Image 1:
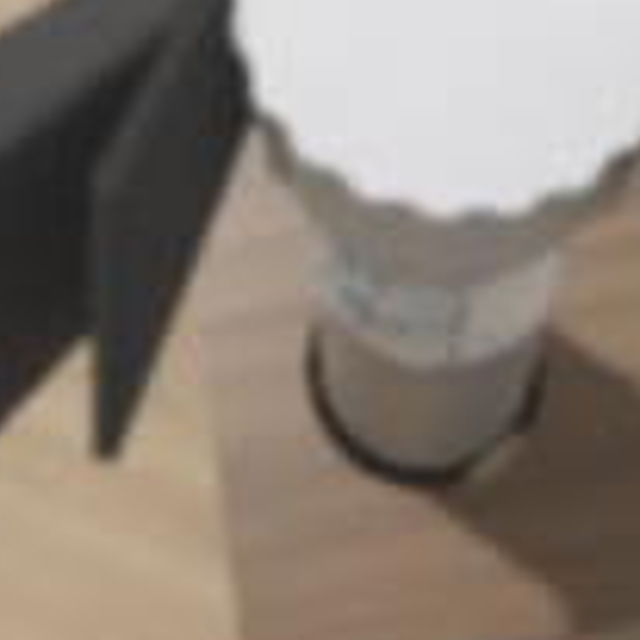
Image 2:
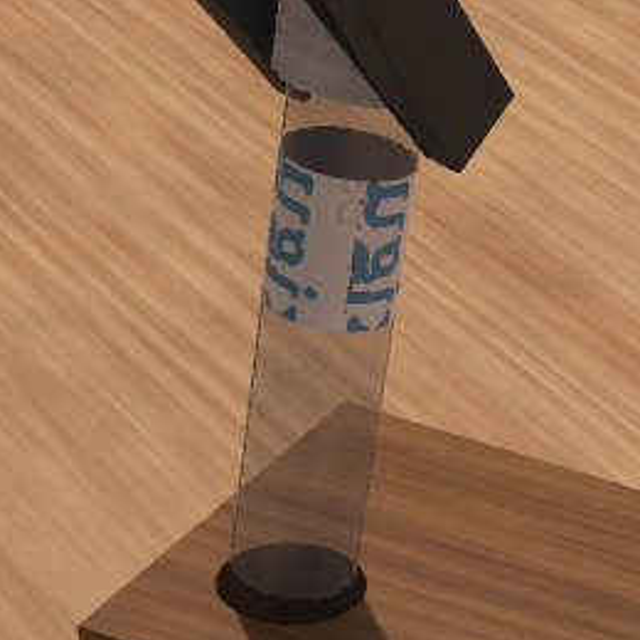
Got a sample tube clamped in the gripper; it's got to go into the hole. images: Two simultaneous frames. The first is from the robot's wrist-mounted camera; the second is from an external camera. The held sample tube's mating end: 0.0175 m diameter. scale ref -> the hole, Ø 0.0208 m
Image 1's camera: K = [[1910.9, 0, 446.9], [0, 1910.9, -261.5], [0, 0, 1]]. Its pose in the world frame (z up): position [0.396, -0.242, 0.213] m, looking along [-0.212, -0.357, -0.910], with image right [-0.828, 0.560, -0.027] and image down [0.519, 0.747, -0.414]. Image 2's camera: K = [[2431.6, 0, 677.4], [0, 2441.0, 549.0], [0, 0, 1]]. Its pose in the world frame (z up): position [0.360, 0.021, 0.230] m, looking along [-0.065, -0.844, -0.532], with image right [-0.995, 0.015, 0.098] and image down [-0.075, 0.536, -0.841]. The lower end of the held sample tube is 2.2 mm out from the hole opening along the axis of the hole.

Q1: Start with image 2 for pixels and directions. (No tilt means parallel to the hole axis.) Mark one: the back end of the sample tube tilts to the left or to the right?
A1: right

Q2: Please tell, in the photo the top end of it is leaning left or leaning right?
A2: right

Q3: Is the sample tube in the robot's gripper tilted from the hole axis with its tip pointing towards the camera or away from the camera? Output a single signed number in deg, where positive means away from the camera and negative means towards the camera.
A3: -2

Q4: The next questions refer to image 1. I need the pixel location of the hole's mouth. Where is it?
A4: [425, 362]

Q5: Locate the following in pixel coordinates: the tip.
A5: [426, 360]

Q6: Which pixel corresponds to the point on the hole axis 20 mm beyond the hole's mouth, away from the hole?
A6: [415, 331]

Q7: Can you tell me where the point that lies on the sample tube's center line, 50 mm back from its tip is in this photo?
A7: [442, 190]

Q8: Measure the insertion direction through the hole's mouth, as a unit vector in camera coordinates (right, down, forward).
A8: [0.03, 0.41, 0.91]

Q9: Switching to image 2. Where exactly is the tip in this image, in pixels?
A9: [292, 570]

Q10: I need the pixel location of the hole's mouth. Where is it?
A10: [291, 583]

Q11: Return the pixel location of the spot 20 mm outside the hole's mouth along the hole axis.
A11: [293, 458]

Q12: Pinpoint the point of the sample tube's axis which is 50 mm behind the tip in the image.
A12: [337, 238]

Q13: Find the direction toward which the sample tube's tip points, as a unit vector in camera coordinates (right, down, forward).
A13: [-0.19, 0.85, 0.49]

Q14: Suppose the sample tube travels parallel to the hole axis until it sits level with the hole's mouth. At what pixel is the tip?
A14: [291, 583]

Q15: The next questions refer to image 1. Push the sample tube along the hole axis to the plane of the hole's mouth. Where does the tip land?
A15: [427, 363]
